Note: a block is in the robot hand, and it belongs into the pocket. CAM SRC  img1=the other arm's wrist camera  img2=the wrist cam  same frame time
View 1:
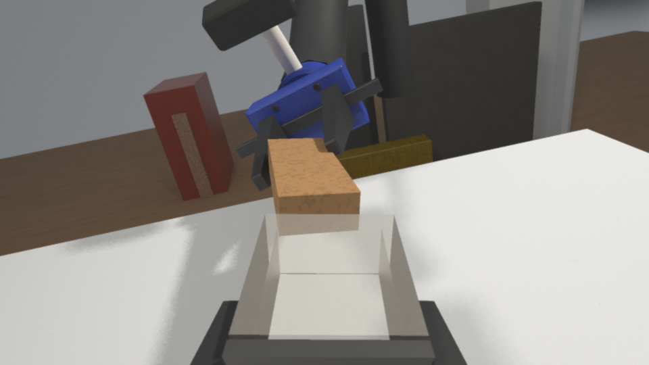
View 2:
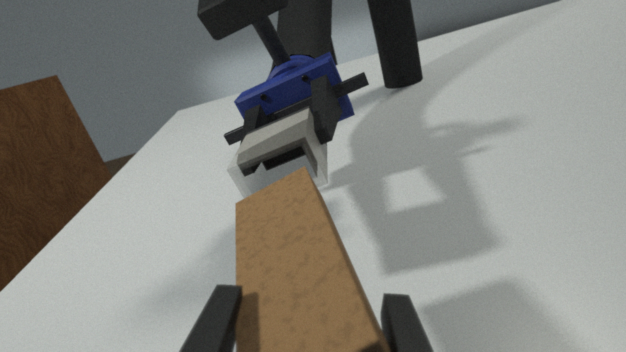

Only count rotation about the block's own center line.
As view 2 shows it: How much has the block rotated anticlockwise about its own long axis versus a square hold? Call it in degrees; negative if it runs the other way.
+29
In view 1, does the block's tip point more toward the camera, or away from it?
Toward
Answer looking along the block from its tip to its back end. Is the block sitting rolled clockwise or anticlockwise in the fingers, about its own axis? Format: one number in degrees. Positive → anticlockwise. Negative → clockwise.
-29
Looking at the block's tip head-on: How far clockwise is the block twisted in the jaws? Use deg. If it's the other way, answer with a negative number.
+29
